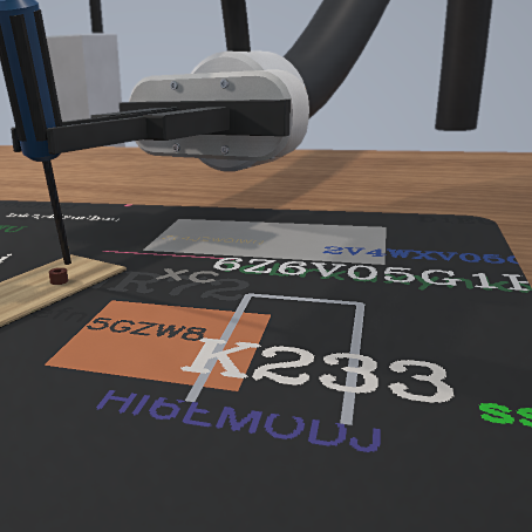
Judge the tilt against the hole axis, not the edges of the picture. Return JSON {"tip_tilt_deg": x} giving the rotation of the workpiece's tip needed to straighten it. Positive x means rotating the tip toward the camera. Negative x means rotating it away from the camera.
{"tip_tilt_deg": 10}
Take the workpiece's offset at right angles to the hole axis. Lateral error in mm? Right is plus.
5.2 mm
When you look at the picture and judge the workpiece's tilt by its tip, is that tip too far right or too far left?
The tip is too far right.
